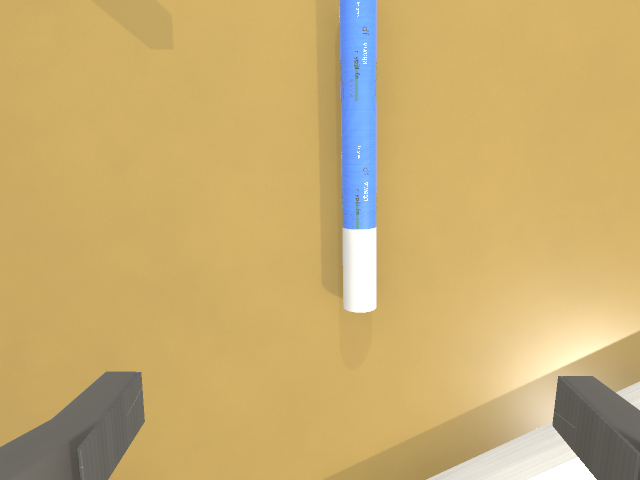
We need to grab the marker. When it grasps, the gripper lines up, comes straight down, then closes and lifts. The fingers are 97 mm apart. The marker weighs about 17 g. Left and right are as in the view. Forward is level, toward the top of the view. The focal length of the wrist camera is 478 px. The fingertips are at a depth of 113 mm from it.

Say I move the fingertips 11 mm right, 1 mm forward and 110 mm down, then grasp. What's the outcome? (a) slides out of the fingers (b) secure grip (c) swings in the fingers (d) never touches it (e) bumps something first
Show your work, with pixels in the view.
Open fingertips: (254, 271) and (464, 273)
Their height above the table: 19 mm
Way in: clear.
Between the pads: nothing. They close 2 mm short of it.
Answer: d

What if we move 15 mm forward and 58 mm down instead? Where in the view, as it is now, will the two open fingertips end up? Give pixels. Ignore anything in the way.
(200, 271) and (478, 274)

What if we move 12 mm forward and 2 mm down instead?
(143, 345) and (554, 349)

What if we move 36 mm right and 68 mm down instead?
(305, 303) and (564, 305)
